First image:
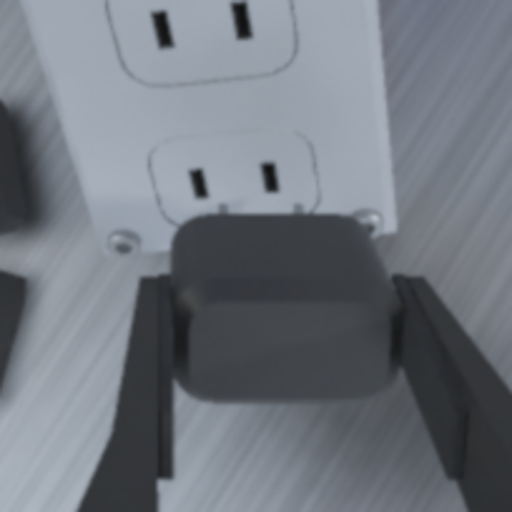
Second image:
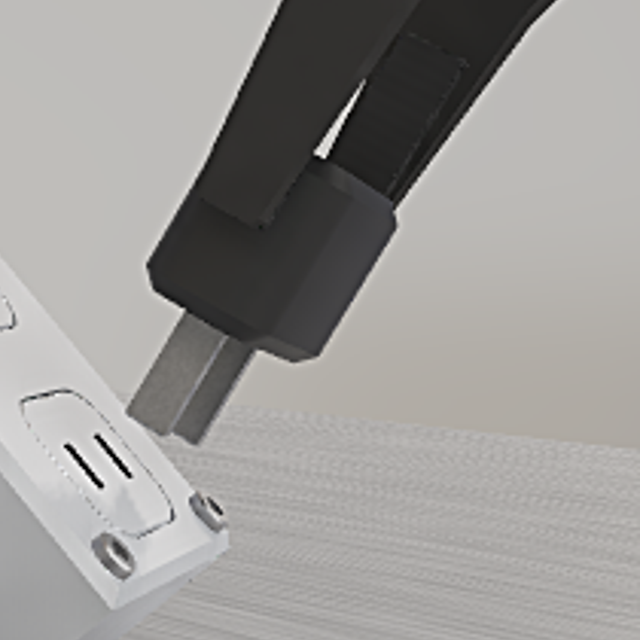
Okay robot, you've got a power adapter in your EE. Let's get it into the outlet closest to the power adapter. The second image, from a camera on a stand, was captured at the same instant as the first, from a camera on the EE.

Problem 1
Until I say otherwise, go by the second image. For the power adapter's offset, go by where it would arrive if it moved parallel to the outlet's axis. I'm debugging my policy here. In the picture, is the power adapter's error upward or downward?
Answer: Downward

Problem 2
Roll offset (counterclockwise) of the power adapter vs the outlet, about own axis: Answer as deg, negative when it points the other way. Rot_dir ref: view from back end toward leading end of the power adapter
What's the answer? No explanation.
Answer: -10

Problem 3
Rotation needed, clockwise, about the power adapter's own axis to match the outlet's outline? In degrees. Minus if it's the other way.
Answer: -10

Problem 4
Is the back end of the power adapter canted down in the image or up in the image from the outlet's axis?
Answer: Up

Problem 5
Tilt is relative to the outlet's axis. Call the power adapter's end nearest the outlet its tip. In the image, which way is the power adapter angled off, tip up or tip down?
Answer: Tip down

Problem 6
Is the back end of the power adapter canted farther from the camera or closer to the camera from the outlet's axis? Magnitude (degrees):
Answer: 10° farther

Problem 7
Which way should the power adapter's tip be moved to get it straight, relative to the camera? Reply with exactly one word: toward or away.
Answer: away

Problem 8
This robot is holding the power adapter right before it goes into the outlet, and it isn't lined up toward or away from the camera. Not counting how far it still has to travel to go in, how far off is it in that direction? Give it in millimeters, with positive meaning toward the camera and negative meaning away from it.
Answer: -4 mm

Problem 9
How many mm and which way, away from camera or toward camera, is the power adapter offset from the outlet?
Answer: 4 mm away from the camera.
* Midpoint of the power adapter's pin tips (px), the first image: [259, 219]
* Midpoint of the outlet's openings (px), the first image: [234, 181]
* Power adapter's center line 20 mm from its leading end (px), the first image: [272, 276]
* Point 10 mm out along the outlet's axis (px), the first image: [233, 222]
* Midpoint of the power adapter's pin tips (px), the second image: [161, 431]
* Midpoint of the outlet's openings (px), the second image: [99, 461]
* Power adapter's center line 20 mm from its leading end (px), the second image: [241, 298]
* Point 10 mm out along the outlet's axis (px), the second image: [155, 412]
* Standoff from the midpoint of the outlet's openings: 8 mm
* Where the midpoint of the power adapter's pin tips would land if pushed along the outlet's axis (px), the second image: [117, 469]
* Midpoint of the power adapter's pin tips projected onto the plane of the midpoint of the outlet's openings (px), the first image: [259, 186]

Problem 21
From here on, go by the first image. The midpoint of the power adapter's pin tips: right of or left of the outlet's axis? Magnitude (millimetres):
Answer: 4 mm right

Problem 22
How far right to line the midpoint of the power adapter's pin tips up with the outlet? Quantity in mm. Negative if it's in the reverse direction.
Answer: -4
